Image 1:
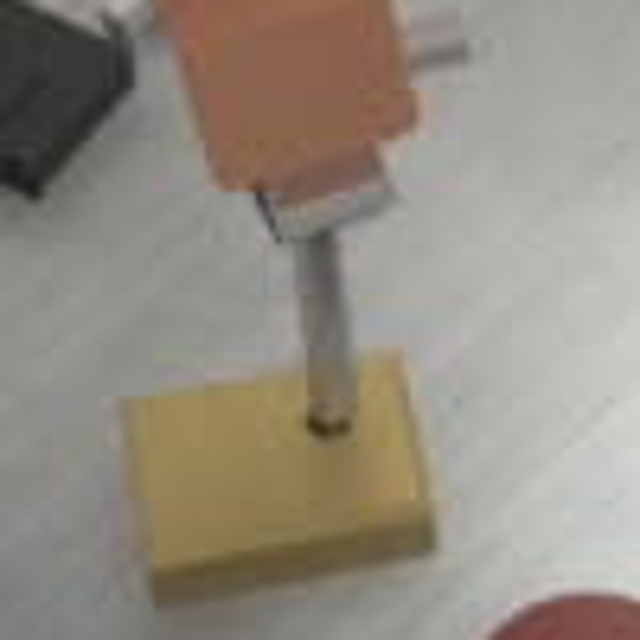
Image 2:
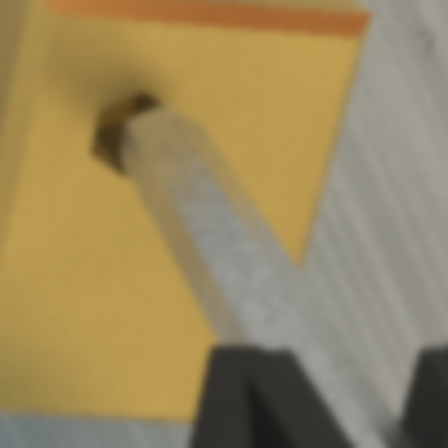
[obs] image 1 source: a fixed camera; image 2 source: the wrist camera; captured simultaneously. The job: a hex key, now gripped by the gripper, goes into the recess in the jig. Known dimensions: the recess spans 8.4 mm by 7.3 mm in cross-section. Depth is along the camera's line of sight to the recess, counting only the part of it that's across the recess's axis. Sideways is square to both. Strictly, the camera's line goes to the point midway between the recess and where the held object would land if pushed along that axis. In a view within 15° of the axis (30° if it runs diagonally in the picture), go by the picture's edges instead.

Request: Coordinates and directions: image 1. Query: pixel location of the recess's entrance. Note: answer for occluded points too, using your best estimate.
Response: (329, 417)
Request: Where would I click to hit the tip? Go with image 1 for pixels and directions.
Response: (335, 410)
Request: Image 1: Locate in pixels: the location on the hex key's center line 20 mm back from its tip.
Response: (325, 319)
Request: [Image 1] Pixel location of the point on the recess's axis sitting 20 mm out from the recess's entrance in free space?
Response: (320, 340)
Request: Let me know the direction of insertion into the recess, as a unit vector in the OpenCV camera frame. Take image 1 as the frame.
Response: [-0.01, 0.71, 0.71]
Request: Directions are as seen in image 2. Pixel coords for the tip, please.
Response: (159, 140)
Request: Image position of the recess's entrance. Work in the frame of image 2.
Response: (135, 135)
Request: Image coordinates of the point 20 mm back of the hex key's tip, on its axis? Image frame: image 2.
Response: (223, 246)
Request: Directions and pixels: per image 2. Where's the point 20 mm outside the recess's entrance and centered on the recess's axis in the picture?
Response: (224, 243)
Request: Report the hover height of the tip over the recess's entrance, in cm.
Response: 0.3
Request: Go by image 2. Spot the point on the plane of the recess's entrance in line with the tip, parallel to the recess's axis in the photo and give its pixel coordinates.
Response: (147, 126)
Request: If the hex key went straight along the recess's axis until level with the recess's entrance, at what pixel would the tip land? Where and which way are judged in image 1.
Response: (336, 421)
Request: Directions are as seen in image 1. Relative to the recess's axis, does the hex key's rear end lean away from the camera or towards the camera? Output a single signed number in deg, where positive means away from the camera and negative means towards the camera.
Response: 7
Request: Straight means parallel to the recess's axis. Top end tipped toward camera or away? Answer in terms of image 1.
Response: away
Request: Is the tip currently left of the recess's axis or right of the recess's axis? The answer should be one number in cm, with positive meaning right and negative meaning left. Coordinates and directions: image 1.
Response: 0.1
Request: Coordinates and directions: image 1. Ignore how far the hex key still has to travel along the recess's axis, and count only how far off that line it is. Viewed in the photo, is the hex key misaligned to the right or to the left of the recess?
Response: Right
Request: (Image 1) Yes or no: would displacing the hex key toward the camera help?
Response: No
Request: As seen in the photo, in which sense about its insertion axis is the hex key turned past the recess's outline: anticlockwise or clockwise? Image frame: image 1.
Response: anticlockwise
